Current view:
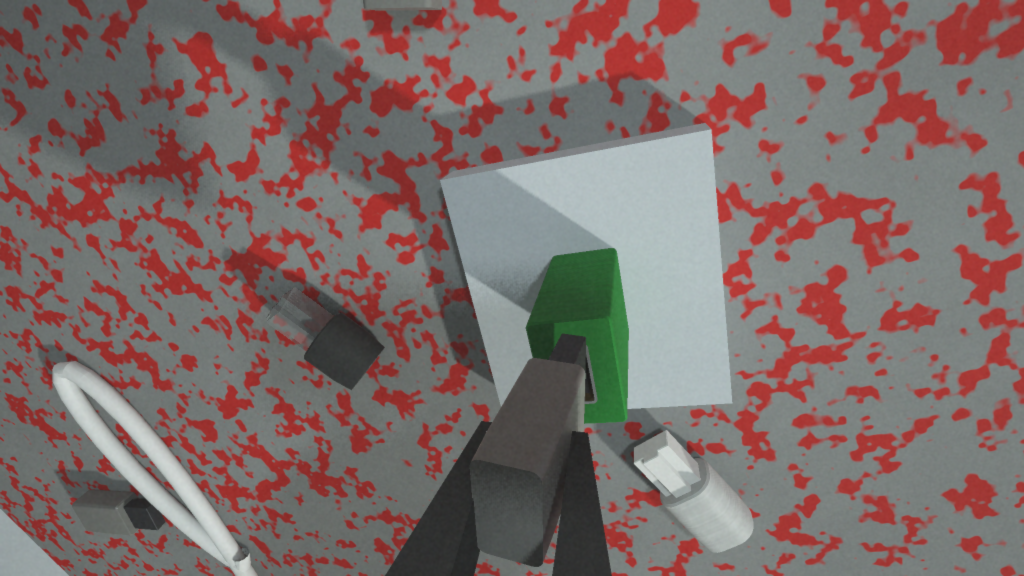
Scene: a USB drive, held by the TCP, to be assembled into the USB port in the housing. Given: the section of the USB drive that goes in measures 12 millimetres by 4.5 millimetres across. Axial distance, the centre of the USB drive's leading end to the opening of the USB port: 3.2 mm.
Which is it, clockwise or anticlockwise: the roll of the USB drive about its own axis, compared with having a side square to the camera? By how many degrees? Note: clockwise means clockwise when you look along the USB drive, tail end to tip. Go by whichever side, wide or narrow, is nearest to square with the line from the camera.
anticlockwise, 19°

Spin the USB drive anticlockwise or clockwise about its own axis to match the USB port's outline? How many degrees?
anticlockwise, 11°

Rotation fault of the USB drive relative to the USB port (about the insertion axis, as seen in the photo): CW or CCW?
CW

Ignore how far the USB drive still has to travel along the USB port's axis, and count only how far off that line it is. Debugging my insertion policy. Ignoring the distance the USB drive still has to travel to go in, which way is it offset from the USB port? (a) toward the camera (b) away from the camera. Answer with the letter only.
a

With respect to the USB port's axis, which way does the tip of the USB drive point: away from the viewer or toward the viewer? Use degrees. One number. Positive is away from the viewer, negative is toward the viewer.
-1

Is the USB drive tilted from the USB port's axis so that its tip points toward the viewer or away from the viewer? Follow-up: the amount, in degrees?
toward, 1°

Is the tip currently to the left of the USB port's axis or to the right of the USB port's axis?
left

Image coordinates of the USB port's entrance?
[577, 374]

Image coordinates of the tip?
[573, 363]

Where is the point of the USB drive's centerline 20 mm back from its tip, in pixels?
[542, 433]

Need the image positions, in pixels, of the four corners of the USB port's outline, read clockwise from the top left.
[558, 347], [584, 345], [595, 400], [570, 402]

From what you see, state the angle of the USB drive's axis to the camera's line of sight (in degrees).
35°

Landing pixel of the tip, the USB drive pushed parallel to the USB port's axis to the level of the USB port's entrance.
[575, 354]

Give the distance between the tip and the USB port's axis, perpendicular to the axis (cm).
0.45 cm

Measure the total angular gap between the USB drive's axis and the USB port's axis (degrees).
7°
